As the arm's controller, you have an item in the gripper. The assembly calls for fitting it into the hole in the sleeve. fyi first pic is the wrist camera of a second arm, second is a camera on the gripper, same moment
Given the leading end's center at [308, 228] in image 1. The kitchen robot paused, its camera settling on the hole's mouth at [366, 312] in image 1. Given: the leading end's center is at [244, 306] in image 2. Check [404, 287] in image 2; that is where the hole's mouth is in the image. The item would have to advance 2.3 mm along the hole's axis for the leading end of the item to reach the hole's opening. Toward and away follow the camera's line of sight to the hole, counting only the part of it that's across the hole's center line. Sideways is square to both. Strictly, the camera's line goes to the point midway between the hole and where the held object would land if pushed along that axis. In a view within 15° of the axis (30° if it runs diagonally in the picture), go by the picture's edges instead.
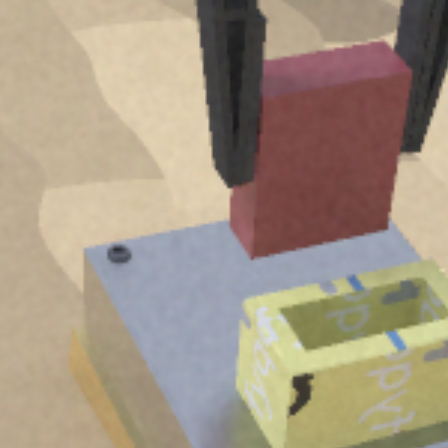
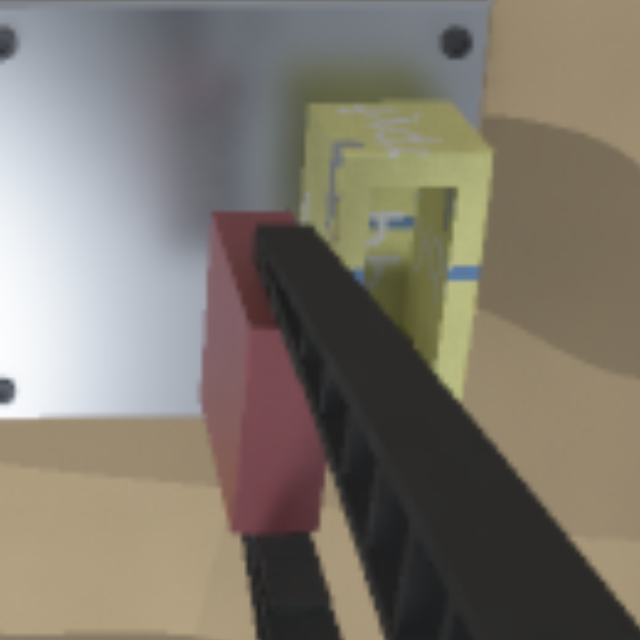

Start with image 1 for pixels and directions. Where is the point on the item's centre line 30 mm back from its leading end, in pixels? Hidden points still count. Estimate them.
[325, 72]
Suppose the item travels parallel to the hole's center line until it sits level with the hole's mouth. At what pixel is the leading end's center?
[307, 239]
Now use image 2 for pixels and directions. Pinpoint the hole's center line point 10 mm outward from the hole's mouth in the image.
[424, 321]
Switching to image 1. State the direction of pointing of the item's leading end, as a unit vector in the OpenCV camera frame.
[-0.07, 0.65, 0.76]
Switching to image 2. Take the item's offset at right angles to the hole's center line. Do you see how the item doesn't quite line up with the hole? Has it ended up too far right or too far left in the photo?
It's ended up too far left.
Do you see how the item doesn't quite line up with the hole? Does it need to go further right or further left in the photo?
It needs to go further right.
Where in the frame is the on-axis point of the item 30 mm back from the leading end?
[284, 430]
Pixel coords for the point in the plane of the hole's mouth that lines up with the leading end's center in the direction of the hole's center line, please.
[241, 298]
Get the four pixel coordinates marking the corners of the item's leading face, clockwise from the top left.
[211, 210], [290, 209], [274, 395], [199, 397]
